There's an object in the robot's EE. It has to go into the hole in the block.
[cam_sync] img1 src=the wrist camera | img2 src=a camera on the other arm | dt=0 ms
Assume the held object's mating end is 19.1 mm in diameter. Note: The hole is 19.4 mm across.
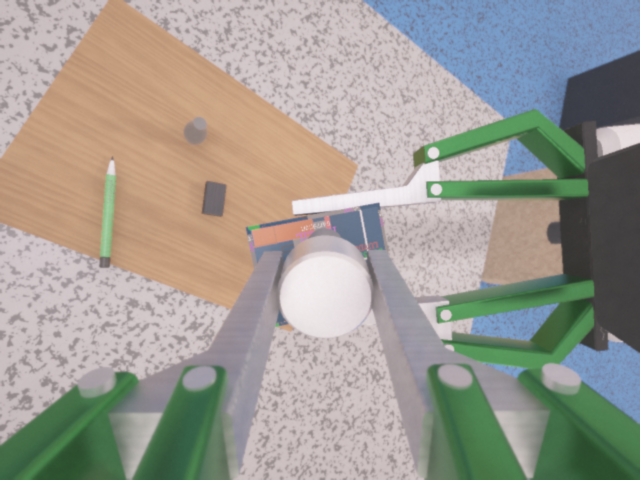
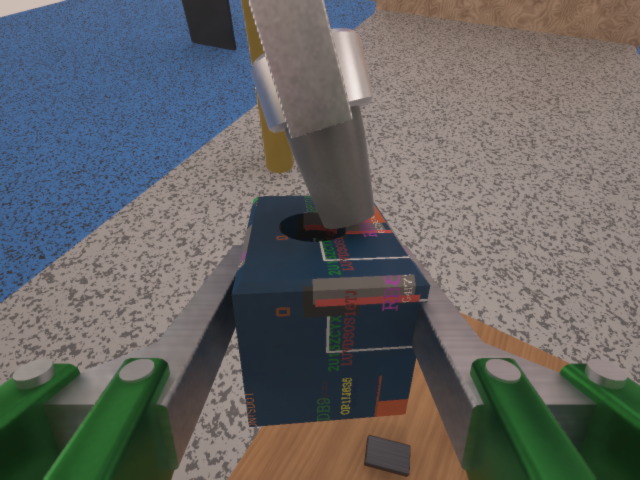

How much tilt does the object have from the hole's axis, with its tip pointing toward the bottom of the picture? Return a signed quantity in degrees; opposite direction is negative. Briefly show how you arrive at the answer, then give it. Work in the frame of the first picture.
Tip at [324, 245]
30 mm back along its center line: [325, 279]
If it were straight, that would be at [339, 249]
The difference has a component of 30.2 px toward the bottom of the picture
At about 3.29 px/mm, that's 30.2 / 3.29 = 9.2 mm
Its back end leans asin(9.2 / 30) = 18° that way, so its tip points toward the top of the picture
Final answer: -18
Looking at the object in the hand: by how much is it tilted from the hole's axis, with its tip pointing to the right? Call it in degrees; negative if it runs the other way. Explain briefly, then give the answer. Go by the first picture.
Tip at [324, 245]
30 mm back along its center line: [325, 279]
If it were straight, that would be at [339, 249]
The difference has a component of 13.3 px to the left
At about 3.25 px/mm, that's 13.3 / 3.25 = 4.1 mm
Its back end leans asin(4.1 / 30) = 8° that way, so its tip points to the right
Final answer: 8
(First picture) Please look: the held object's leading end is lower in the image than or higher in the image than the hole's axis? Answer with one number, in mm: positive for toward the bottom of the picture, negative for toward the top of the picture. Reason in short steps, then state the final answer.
Tip at [324, 245], hole at [324, 269]
Gap along the axis ≈ 2.5 mm
Pushed straight in, it lands at [323, 245]
Its miss has a component of 24.0 px toward the top of the picture
Scale that way ≈ 2.51 px/mm
Offset = 24.0 / 2.51 = 9.6 mm
Final answer: -9.6
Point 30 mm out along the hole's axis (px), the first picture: [338, 279]
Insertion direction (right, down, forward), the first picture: [-0.13, -0.02, 0.99]
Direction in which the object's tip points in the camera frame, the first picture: [0.01, -0.32, 0.95]
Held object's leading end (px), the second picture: [349, 218]
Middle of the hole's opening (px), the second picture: [314, 225]
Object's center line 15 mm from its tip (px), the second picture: [334, 164]
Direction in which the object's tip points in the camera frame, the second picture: [0.28, 0.92, 0.28]
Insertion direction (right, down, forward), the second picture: [-0.01, 0.89, 0.45]
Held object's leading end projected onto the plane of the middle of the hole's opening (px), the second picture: [348, 227]
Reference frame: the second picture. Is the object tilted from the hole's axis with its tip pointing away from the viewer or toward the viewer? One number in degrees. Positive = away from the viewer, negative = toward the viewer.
-9
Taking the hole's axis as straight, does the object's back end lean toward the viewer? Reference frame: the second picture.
No
